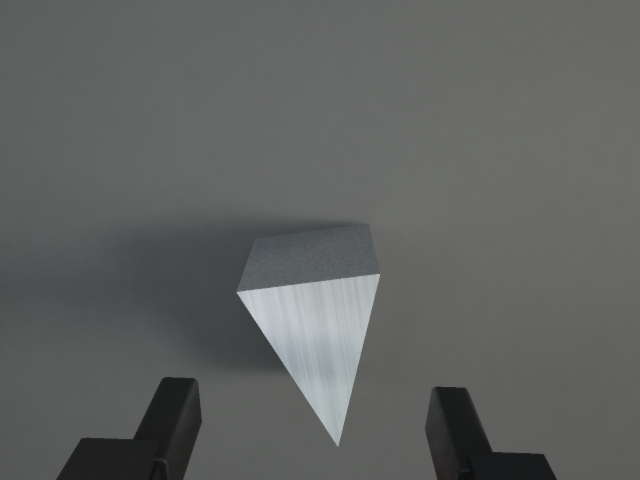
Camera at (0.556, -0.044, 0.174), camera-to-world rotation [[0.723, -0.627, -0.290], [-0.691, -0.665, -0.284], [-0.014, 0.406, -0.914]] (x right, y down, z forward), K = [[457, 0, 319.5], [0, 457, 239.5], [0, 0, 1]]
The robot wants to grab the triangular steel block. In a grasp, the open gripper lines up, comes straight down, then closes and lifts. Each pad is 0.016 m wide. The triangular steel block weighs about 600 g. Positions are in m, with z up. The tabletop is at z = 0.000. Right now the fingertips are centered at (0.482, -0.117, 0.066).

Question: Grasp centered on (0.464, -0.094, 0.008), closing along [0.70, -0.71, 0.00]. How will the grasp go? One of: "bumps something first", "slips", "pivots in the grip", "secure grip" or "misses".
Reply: bumps something first
